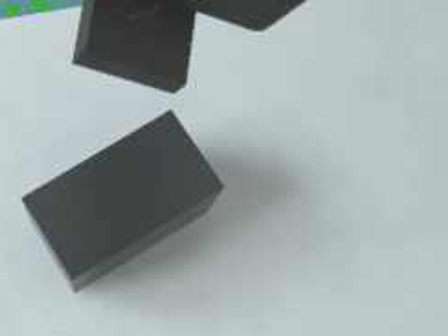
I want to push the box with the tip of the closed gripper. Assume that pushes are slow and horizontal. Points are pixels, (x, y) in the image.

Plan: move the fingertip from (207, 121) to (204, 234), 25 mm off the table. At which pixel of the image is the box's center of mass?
(120, 205)

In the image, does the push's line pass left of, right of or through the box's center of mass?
Right of it

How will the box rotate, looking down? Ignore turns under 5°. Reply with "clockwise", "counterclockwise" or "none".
clockwise
